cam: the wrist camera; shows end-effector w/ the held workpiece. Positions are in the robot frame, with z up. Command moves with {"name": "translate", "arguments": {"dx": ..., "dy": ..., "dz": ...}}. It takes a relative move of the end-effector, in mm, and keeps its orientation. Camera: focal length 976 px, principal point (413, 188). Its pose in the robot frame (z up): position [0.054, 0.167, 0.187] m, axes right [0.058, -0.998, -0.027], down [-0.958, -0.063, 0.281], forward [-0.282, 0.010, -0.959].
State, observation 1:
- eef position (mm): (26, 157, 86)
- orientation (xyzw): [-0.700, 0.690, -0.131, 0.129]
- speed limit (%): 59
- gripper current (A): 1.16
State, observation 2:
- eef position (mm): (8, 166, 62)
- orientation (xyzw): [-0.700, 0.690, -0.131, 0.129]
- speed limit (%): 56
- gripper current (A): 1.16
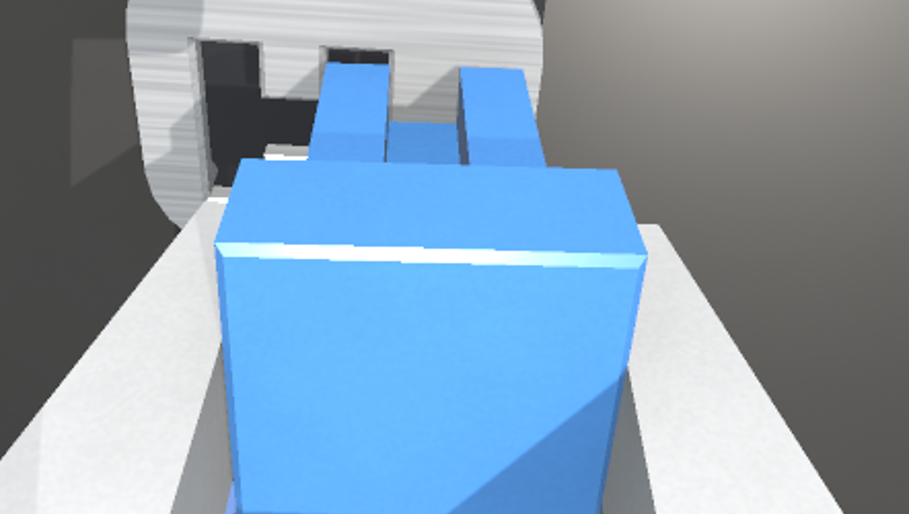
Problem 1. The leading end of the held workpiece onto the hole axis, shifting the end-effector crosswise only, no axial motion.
{"name": "translate", "arguments": {"dx": 0, "dy": 22, "dz": 0}}
